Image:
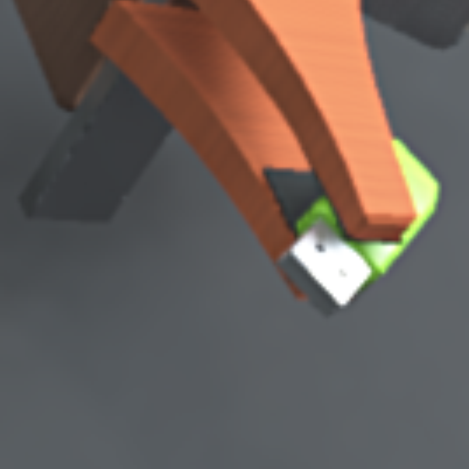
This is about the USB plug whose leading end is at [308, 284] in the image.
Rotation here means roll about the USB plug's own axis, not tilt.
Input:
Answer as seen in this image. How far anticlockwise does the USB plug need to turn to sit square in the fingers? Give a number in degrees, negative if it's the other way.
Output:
10
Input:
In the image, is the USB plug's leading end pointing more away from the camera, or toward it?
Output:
Toward
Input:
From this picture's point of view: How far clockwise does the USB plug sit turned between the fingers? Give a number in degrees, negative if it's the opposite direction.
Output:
10
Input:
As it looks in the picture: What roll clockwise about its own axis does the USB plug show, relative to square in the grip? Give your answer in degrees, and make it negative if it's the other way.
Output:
10
